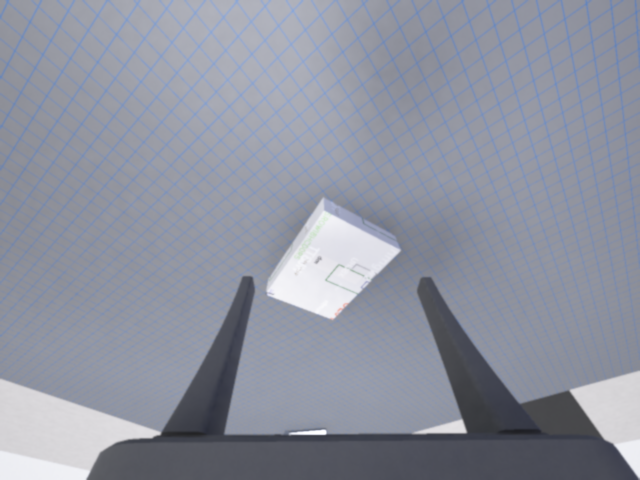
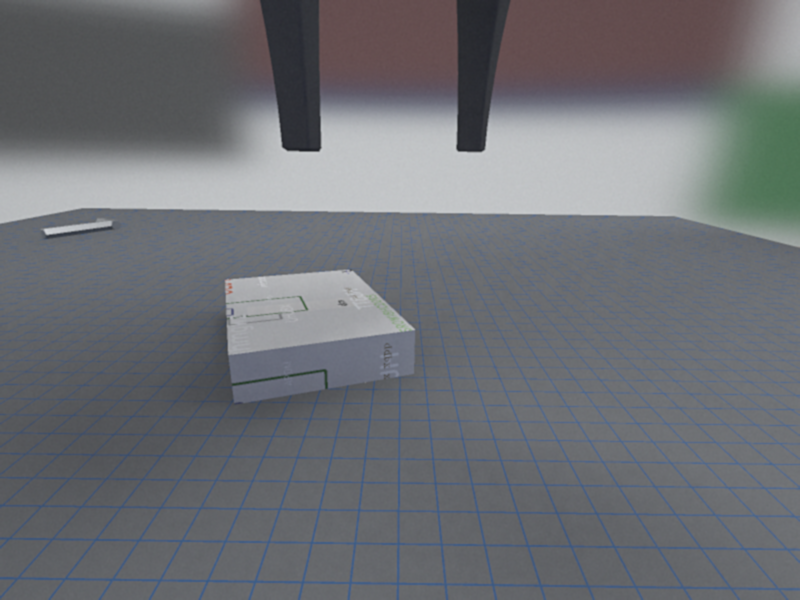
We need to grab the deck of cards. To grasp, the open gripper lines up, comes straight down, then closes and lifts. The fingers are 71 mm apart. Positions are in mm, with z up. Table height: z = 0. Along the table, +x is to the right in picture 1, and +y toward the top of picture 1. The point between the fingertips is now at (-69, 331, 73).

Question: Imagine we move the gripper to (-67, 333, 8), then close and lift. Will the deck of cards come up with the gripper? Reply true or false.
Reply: false

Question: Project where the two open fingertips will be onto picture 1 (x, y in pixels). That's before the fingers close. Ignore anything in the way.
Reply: (275, 203) and (390, 204)

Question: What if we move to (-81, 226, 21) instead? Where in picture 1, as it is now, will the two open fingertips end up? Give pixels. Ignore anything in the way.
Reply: (268, 328) and (356, 328)

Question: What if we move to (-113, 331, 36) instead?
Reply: (184, 233) and (317, 234)

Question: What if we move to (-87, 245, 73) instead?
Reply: (245, 383) and (360, 382)

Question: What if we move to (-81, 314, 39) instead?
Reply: (247, 260) and (373, 260)
